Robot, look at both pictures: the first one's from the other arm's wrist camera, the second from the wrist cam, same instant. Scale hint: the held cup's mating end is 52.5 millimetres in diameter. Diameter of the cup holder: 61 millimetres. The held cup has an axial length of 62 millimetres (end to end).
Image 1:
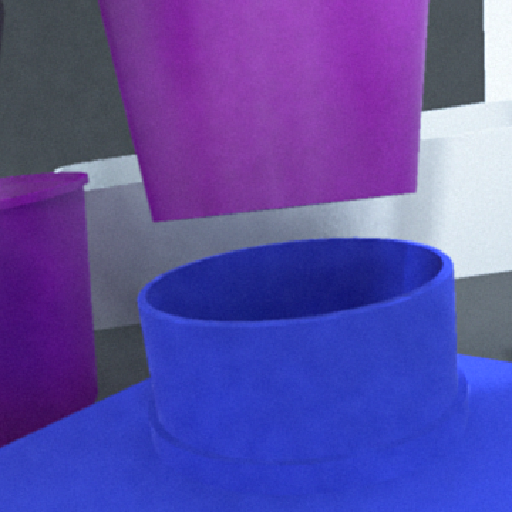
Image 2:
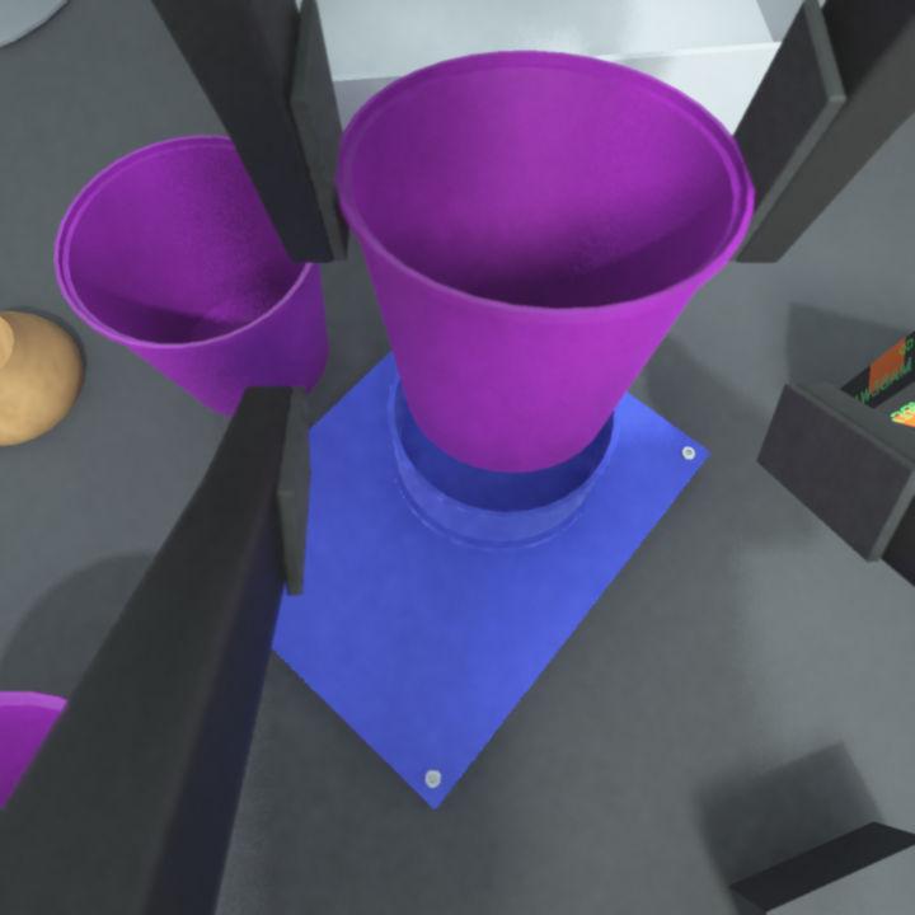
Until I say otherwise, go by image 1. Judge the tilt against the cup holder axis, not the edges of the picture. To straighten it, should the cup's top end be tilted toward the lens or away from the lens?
Toward the lens, 10 degrees.
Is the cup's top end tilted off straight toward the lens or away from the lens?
Away from the lens, 10 degrees.
